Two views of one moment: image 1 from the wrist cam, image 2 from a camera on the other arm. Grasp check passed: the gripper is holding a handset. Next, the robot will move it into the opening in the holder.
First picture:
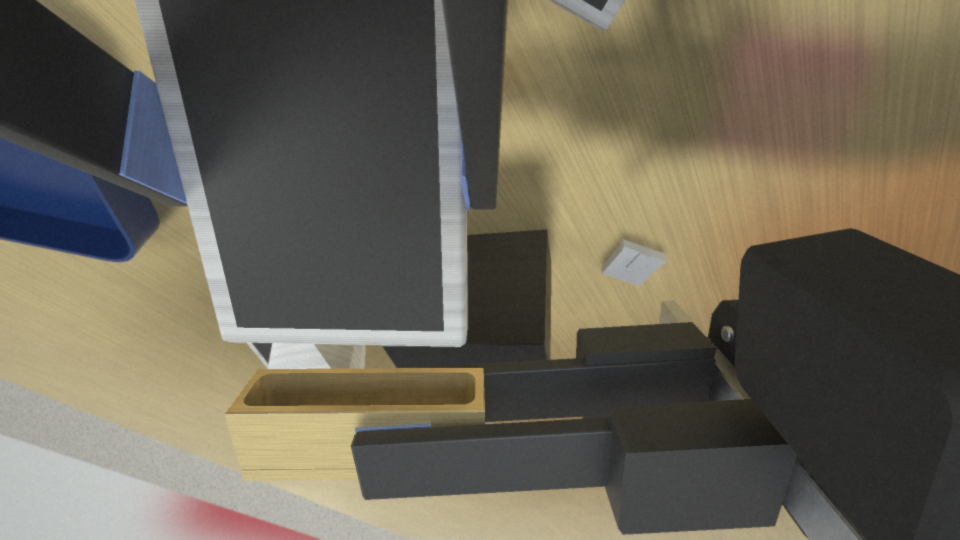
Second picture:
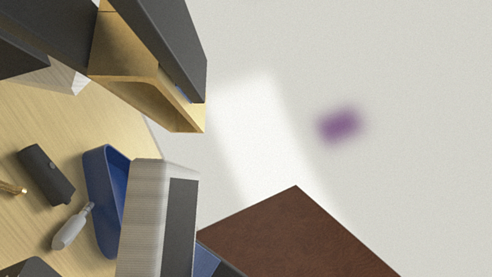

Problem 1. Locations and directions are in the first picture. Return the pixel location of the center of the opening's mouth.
(363, 388)
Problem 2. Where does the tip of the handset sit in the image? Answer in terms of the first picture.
(348, 336)
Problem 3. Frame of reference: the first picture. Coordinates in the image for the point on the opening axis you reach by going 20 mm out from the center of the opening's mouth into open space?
(356, 328)
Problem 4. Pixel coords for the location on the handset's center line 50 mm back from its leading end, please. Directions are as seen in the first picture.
(322, 132)
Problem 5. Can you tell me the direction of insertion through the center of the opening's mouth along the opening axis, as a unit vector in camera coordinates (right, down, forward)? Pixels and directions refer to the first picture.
[0.00, 0.92, 0.40]
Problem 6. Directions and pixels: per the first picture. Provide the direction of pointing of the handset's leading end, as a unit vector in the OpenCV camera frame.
[-0.01, 0.92, 0.39]
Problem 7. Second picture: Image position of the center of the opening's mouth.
(165, 115)
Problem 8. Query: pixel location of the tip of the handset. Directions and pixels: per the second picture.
(176, 166)
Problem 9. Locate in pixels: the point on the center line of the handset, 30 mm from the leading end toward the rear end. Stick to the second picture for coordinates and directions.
(169, 244)
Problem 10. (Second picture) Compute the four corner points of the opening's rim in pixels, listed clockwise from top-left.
(101, 80), (151, 81), (198, 132), (173, 131)
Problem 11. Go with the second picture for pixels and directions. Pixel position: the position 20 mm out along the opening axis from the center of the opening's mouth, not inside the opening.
(161, 161)
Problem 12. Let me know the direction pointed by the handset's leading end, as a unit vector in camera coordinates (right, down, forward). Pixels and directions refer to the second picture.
[0.04, -0.98, 0.20]
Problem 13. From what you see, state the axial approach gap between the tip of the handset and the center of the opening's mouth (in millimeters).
22 mm
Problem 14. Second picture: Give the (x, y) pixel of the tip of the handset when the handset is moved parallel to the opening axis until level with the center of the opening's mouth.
(181, 115)
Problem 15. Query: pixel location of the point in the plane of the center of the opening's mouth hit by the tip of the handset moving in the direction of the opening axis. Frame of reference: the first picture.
(357, 403)
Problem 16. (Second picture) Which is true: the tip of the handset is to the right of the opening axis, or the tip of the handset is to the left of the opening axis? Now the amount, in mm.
right, 6 mm
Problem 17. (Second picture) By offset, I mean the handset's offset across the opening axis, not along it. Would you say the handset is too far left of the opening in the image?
No
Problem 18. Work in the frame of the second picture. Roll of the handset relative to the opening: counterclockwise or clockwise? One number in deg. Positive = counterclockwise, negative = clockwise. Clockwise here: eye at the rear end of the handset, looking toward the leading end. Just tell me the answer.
-2
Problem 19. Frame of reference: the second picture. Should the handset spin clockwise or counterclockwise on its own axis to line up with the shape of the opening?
counterclockwise
